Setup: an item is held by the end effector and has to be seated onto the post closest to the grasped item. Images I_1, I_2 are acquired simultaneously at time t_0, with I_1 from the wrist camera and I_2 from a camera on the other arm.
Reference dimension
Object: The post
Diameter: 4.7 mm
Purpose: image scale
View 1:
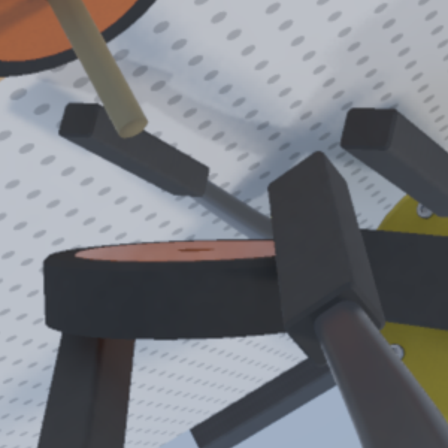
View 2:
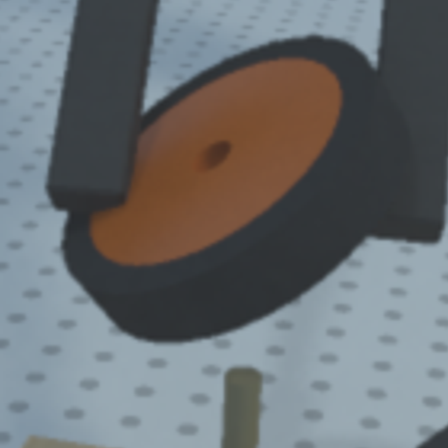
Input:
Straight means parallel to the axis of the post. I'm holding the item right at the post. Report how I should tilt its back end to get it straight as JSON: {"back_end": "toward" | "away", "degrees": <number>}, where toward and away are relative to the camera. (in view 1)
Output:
{"back_end": "toward", "degrees": 24}
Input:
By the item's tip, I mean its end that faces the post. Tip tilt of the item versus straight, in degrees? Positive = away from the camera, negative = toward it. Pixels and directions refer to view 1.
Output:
-24°
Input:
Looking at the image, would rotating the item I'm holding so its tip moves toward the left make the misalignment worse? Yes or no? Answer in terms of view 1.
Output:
No
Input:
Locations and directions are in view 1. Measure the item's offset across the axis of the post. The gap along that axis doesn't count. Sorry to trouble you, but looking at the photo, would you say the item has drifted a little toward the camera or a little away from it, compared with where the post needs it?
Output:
toward
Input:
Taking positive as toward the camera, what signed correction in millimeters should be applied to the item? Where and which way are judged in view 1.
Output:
-1.4 mm
